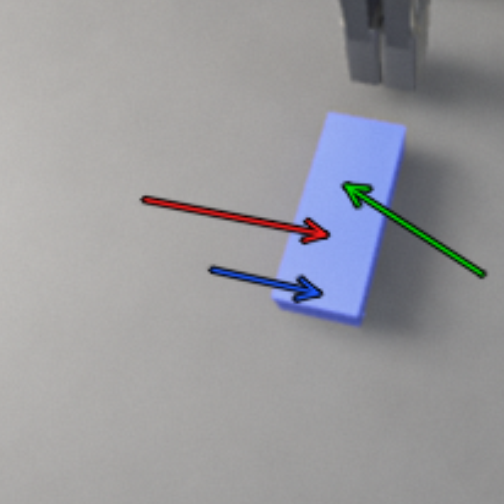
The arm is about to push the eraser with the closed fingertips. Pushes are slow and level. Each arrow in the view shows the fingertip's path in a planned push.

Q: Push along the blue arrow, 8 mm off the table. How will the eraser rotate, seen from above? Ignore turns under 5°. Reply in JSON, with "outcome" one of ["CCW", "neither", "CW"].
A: {"outcome": "CCW"}
